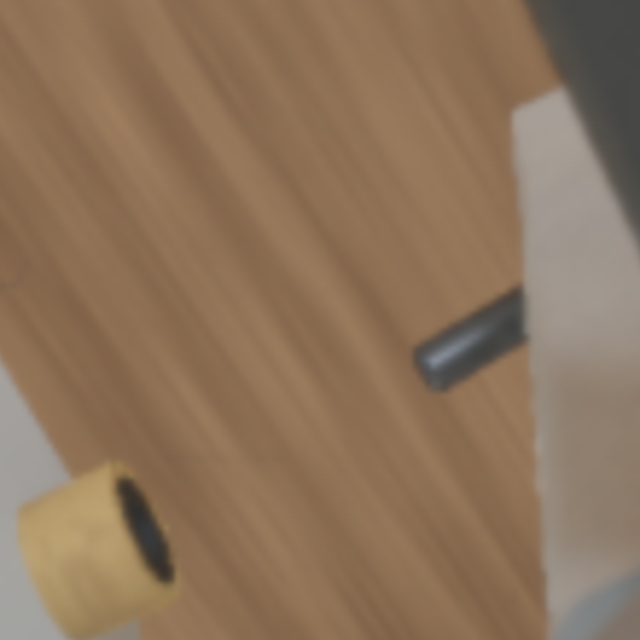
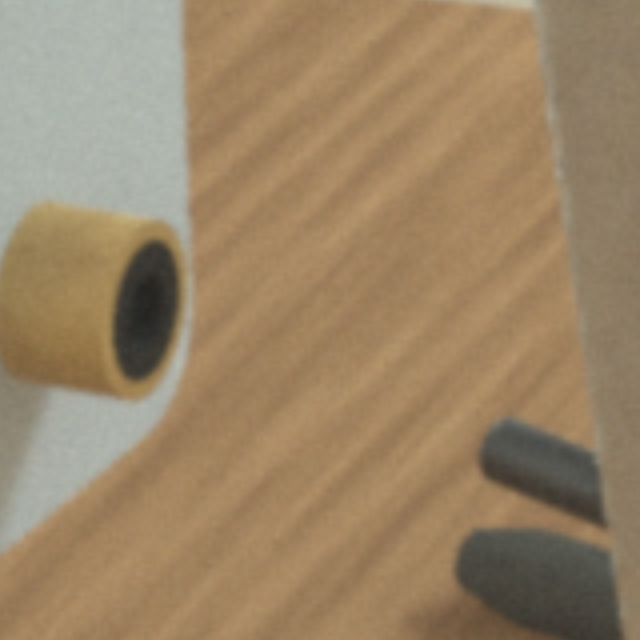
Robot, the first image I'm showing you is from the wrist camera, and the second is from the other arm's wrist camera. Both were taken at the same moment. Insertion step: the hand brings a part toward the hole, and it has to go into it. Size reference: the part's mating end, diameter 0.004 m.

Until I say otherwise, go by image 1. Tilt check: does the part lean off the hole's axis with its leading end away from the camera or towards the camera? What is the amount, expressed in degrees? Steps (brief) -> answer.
If it were straight, the part would be seen about 85° from end-on
It's seen about 97° from end-on
Its tail end leans 97 - 85 = 12° away from the camera, so its leading end points towards the camera
Answer: towards, 12 degrees
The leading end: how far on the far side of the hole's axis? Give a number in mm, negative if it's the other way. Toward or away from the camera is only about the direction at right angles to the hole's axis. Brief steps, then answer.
Image 1: leading end at [421, 374], hole at [145, 530]
Image 2: leading end at [488, 443], hole at [146, 310]
Let g be the gap along the axis, d the offset away from image 1's camera, and s the offset downward in image 1
s ≈ -1.7 mm
In image 1 it looks 22.4 mm out along the axis: 0.97 g + 0.25 d = 22.4
In image 2 it looks 4.1 mm across the axis (down is positive): 1.0 d + 0.01 s = 4.1
Solving: g = 22.0 mm, d = 4.1 mm
Answer: 4.1
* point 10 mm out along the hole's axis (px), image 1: [272, 470]
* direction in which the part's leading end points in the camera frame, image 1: [-0.85, 0.49, -0.20]
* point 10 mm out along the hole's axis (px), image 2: [300, 338]
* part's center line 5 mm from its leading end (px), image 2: [565, 476]
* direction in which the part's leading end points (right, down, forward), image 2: [-0.91, -0.39, 0.17]
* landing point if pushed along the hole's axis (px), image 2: [147, 382]
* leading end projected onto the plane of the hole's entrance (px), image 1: [149, 502]
